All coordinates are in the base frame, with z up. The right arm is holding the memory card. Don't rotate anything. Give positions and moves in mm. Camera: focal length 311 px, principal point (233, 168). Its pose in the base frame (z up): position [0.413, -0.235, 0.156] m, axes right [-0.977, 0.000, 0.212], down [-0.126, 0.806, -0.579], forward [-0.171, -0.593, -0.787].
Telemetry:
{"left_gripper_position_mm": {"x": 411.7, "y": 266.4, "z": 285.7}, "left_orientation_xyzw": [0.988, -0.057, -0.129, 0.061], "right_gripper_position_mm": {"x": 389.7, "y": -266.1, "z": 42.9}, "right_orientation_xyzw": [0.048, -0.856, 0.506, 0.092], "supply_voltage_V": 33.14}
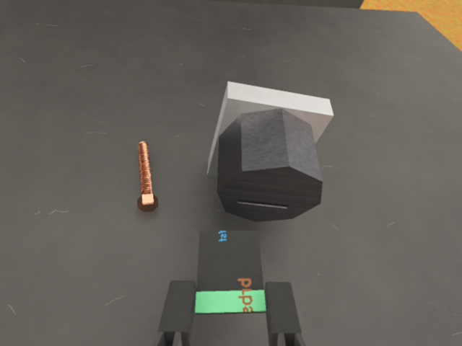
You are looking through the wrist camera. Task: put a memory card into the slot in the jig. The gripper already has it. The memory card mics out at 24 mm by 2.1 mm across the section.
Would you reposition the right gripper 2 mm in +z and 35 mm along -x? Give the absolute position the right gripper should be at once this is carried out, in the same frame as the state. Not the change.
{"x": 354.7, "y": -266.1, "z": 44.9}
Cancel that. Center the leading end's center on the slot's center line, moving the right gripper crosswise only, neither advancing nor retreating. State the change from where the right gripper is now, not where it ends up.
{"x": -18.7, "y": 0.0, "z": -9.1}
